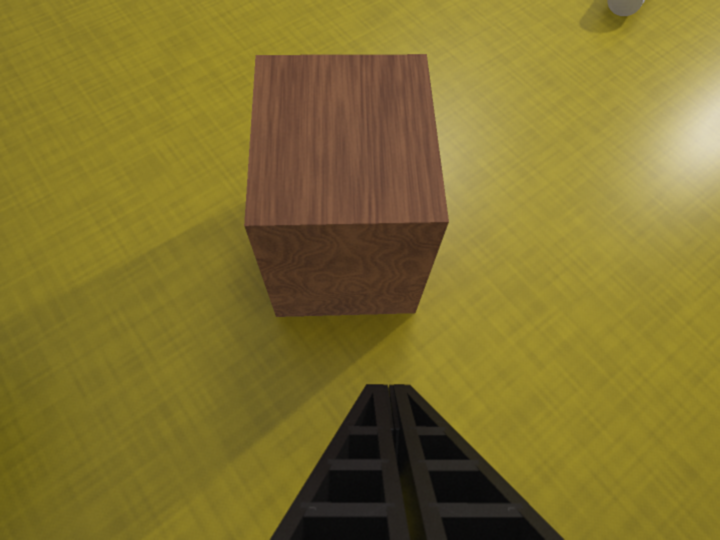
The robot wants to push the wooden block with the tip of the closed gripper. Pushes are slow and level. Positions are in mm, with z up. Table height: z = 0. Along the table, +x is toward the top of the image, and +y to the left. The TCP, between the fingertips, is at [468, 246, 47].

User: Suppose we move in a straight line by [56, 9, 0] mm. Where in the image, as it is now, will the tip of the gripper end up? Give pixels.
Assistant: [351, 209]

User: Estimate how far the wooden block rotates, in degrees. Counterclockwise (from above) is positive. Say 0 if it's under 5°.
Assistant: 0

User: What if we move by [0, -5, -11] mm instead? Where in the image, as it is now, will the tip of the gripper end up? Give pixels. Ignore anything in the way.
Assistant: [403, 418]

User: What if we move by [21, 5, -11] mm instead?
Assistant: [363, 338]

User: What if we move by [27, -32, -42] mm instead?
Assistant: [469, 350]
